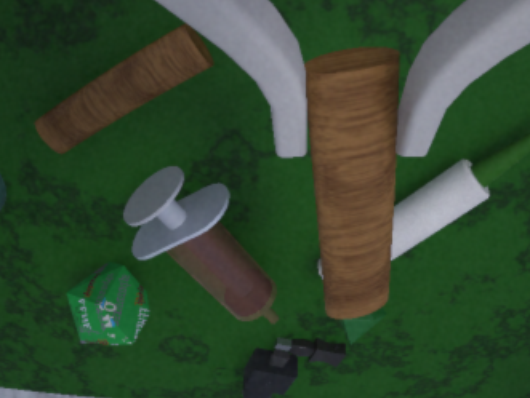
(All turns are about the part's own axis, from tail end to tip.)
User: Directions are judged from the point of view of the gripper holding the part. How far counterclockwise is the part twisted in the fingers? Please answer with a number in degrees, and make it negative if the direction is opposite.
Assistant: 16
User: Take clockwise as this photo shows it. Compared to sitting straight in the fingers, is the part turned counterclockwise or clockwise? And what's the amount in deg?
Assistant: 16° counterclockwise
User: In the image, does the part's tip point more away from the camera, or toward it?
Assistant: away
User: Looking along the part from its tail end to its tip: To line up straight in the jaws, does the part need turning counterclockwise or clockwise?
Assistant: clockwise
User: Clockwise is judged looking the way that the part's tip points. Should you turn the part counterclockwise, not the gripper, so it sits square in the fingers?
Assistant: no
